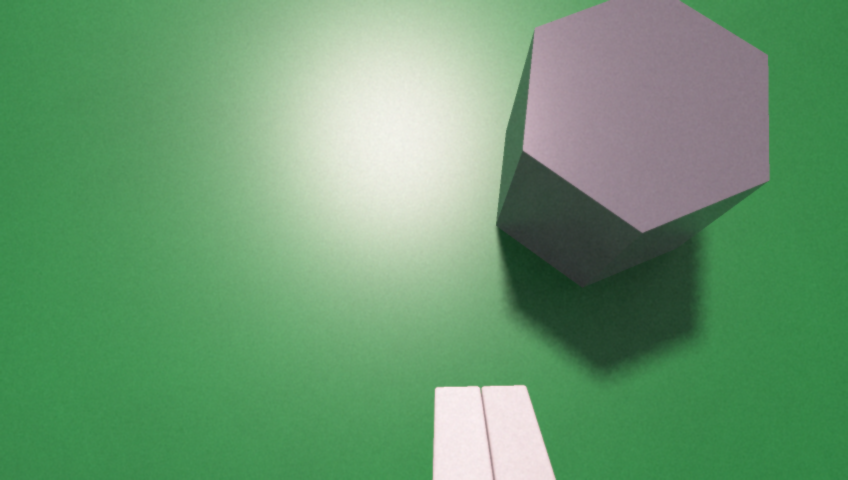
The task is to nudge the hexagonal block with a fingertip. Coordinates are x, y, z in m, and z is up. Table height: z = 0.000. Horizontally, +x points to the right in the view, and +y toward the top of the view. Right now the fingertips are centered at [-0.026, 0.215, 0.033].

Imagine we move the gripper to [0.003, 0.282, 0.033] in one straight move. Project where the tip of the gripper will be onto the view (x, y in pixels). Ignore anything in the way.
[616, 85]

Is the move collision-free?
No
